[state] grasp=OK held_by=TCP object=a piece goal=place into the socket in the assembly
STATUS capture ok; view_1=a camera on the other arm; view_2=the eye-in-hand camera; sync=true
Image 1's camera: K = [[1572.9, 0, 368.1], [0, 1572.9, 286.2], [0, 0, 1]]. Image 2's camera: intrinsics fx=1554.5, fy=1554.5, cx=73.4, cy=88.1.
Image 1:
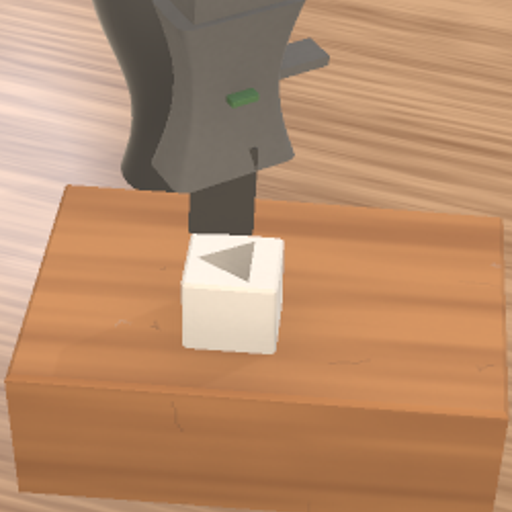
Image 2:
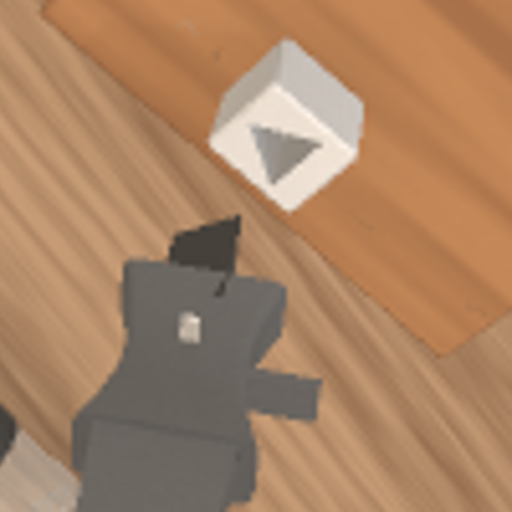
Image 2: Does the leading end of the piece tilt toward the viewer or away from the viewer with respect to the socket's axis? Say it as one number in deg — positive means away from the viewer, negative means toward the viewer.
-2
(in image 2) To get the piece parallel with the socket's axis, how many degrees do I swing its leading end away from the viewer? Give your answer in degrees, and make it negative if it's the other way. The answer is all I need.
2
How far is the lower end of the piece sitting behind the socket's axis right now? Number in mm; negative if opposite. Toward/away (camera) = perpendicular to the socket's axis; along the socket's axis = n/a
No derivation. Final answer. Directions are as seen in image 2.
4.9
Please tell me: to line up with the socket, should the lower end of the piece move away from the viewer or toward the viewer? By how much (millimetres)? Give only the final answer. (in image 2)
Toward, 4.9 mm
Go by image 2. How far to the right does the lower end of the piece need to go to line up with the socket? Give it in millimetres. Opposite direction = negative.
3.7
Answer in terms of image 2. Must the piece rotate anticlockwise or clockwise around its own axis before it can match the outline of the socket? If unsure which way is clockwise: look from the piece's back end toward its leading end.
Clockwise
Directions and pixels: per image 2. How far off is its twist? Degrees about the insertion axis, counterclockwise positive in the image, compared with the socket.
+36
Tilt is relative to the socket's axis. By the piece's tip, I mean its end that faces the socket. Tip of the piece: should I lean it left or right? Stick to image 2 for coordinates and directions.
Right.
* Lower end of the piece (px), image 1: [220, 223]
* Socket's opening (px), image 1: [233, 260]
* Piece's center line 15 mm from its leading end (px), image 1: [225, 113]
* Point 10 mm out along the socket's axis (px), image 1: [233, 193]
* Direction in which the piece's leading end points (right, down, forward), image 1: [-0.10, 0.74, 0.67]
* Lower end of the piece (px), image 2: [217, 240]
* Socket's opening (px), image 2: [281, 151]
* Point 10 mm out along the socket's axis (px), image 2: [267, 206]
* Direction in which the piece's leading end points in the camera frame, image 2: [0.22, -0.51, 0.83]
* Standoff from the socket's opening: 10.4 mm
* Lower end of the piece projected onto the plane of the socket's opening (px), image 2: [234, 181]
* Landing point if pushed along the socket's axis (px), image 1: [220, 293]
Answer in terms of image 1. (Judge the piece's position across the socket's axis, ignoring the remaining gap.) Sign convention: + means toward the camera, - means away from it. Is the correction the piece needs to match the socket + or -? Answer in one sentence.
The correction is -.
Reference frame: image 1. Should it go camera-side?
No.
